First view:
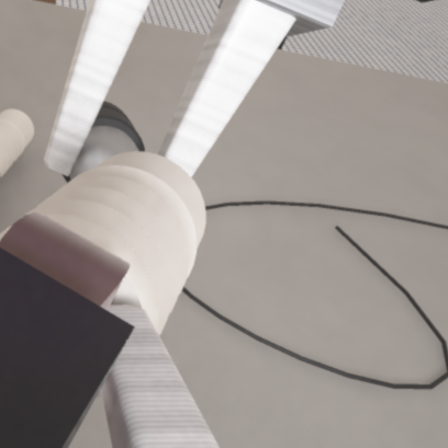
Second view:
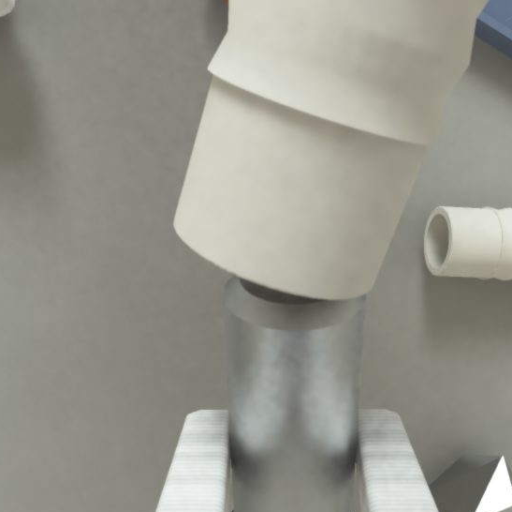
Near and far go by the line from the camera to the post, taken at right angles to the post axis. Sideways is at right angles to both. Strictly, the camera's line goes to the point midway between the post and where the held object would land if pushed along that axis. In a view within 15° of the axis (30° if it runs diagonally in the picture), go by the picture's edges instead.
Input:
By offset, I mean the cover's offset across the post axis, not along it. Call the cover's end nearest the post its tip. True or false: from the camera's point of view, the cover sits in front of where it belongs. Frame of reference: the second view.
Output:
True

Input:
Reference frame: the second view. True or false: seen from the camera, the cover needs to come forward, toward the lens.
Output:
False

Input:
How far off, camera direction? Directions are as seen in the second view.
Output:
2 mm too close to the camera.

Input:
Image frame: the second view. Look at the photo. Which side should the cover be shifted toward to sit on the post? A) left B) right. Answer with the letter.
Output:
B

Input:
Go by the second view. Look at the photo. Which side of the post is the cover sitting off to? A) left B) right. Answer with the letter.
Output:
A

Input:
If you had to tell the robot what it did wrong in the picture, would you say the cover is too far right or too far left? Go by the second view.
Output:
I'd say it's too far left.

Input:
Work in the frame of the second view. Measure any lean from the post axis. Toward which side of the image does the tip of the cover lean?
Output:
Left

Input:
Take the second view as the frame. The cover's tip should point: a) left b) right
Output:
b

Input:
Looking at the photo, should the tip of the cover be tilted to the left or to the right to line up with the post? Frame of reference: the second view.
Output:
To the right.

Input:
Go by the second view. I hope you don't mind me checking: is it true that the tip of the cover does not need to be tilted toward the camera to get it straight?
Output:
Yes

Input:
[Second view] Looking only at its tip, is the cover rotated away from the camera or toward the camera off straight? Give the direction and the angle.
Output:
Toward the camera, 8°
